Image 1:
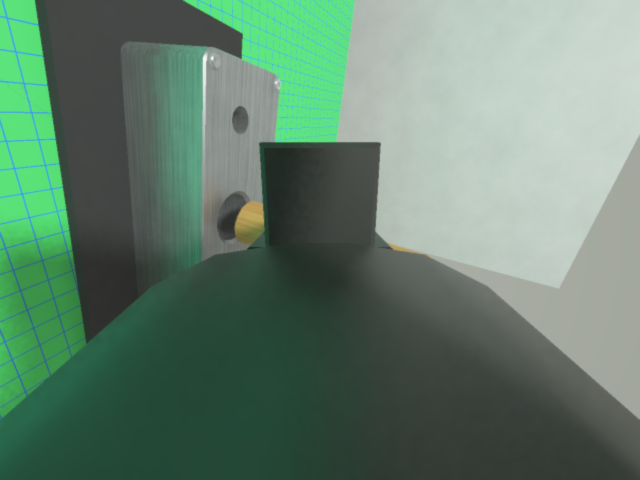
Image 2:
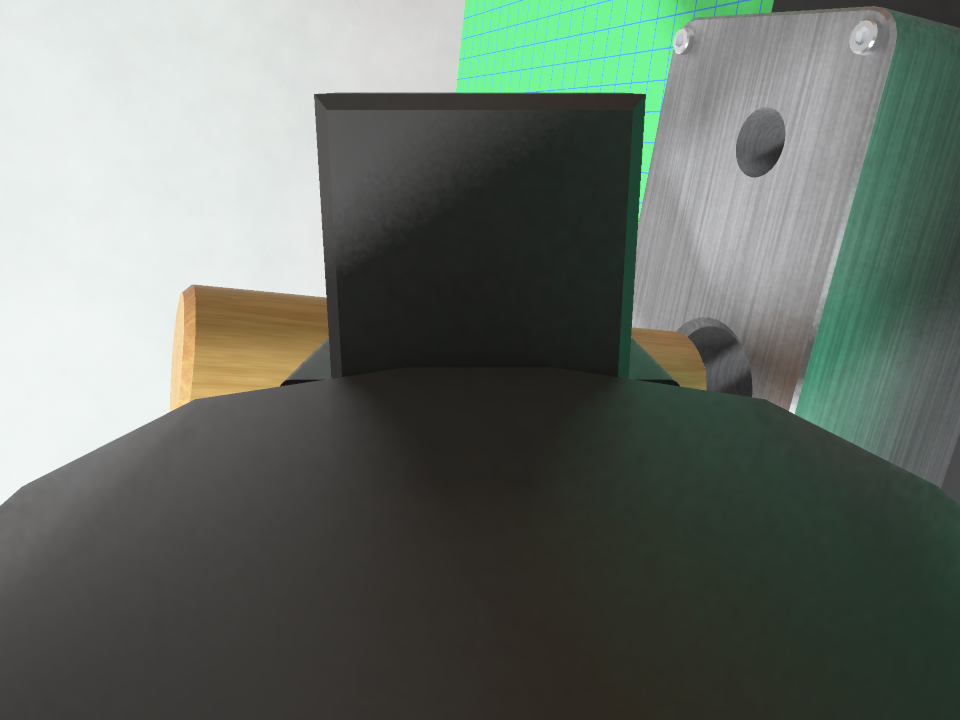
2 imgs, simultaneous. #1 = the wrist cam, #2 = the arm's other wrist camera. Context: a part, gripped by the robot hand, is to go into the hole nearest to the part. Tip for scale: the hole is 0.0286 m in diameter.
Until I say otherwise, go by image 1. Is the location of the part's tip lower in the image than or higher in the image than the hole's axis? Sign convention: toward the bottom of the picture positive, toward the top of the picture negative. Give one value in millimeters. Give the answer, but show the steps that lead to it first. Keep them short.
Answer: Tip at [246, 221], hole at [235, 218]
Gap along the axis ≈ 8.3 mm
Pushed straight in, it lands at [235, 218]
Its miss has a component of 0.4 px toward the bottom of the picture
Scale that way ≈ 1.67 px/mm
Offset = 0.4 / 1.67 = 0.2 mm
Answer: 0.2
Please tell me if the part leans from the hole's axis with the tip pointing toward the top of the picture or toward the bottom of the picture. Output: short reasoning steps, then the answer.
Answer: Tip at [246, 221]
10 mm back along its center line: [261, 226]
If it were straight, that would be at [261, 225]
The difference has a component of 0.7 px toward the bottom of the picture
At about 1.73 px/mm, that's 0.7 / 1.73 = 0.4 mm
Its rear end leans asin(0.4 / 10) = 2° that way, so its tip points toward the top of the picture
Answer: up
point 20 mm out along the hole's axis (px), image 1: [264, 226]
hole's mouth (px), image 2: [701, 388]
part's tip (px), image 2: [673, 389]
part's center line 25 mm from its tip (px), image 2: [576, 383]
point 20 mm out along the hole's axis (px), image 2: [627, 388]
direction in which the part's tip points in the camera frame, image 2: [0.91, 0.06, 0.41]
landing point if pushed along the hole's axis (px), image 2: [702, 389]
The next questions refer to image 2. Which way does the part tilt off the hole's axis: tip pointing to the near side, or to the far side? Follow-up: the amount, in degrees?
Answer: 0°
